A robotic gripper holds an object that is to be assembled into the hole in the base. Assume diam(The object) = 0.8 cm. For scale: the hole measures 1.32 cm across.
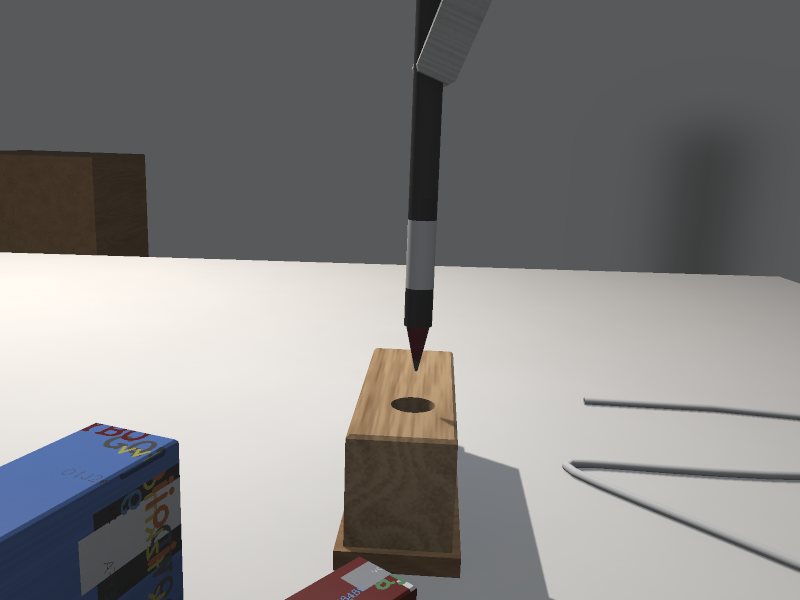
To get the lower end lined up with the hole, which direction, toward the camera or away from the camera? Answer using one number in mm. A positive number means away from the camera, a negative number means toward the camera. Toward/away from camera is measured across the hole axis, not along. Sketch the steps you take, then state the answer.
Lower end at (416, 370), hole at (412, 404)
Gap along the axis ≈ 11.6 mm
Pushed straight in, it lands at (414, 408)
Its miss has a component of 3.7 px toward the camera
Scale that way ≈ 1.19 px/mm
Offset = 3.7 / 1.19 = 3.1 mm
Final answer: 3.1
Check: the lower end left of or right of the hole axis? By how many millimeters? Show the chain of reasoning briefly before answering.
Lower end at (416, 370), hole at (412, 404)
Gap along the axis ≈ 11.6 mm
Pushed straight in, it lands at (414, 408)
Its miss has a component of 1.7 px right
Scale that way ≈ 3.38 px/mm
Offset = 1.7 / 3.38 = 0.5 mm
Final answer: Right, 0.5 mm
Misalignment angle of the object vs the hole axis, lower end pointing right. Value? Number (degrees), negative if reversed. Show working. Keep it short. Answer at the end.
Lower end at (416, 370)
50 mm back along its center line: (423, 197)
If it were straight, that would be at (423, 197)
The difference has a component of 0.0 px left
At about 3.62 px/mm, that's 0.0 / 3.62 = 0.0 mm
Its upper end leans asin(0.0 / 50) = 0° that way
Final answer: 0
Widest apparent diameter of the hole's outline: 44 px
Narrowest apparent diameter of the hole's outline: 15 px
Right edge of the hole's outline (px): (435, 405)
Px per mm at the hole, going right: 3.4
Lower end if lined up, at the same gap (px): (414, 367)
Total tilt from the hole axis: 0°
